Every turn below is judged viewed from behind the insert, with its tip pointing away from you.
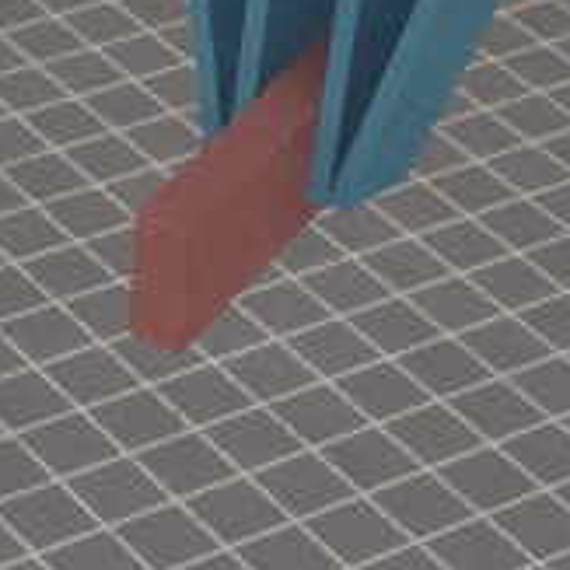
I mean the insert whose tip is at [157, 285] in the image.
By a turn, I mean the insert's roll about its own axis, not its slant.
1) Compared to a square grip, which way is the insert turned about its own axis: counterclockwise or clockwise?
counterclockwise
